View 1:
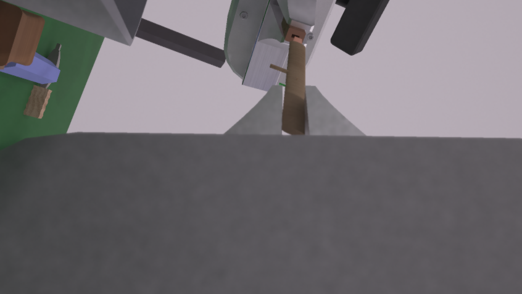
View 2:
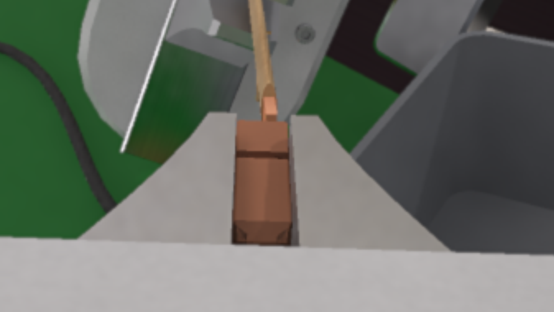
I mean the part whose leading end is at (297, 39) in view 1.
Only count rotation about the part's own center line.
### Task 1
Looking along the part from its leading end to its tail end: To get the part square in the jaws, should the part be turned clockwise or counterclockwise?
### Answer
clockwise

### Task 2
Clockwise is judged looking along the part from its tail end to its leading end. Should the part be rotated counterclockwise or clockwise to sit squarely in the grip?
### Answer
counterclockwise

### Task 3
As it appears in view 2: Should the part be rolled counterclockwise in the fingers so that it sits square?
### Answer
no

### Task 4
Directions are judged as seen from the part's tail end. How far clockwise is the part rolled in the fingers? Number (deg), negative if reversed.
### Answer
20
